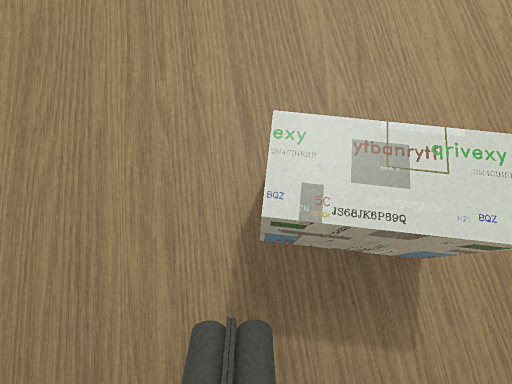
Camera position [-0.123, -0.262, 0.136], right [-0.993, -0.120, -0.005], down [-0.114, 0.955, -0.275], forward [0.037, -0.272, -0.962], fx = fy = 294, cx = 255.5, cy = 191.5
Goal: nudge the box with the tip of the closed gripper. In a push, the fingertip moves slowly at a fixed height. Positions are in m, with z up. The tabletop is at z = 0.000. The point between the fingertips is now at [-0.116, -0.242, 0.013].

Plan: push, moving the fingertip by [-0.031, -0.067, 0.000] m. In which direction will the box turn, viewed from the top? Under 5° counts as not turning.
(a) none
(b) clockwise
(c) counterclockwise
b

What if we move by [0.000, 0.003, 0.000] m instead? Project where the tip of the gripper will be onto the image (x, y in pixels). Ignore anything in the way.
[231, 337]

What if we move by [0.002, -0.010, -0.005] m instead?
[233, 298]

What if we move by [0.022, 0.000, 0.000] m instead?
[175, 320]

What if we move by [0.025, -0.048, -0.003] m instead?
[192, 201]
